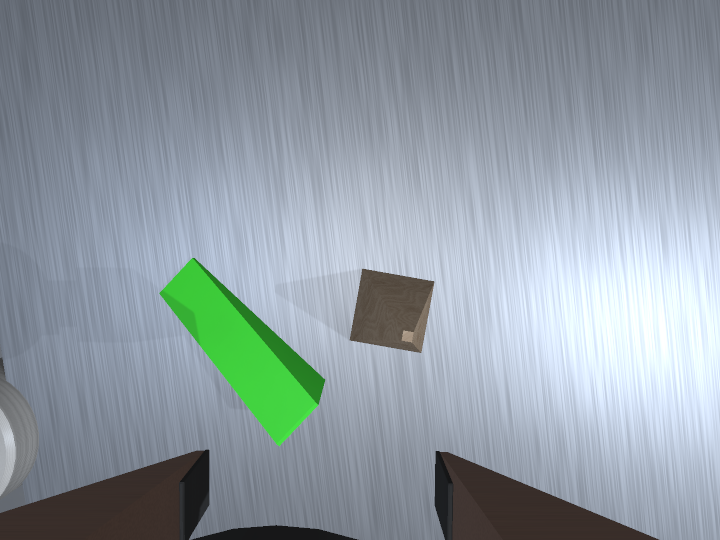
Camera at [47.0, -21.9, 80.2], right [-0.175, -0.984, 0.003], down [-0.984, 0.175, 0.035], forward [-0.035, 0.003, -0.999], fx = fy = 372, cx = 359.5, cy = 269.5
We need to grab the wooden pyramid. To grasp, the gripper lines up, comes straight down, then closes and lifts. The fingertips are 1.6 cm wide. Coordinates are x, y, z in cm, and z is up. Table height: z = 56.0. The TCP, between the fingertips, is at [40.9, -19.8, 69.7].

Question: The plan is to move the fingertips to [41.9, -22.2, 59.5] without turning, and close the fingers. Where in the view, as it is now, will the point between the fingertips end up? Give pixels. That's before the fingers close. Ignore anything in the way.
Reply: [379, 344]

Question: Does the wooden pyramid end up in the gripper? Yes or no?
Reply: Yes

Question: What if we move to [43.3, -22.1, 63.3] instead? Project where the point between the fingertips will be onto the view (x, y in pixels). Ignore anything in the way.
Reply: [376, 334]

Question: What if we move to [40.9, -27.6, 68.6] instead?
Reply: [570, 414]

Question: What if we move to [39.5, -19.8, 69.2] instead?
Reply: [332, 511]

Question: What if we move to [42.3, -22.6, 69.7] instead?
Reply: [409, 413]
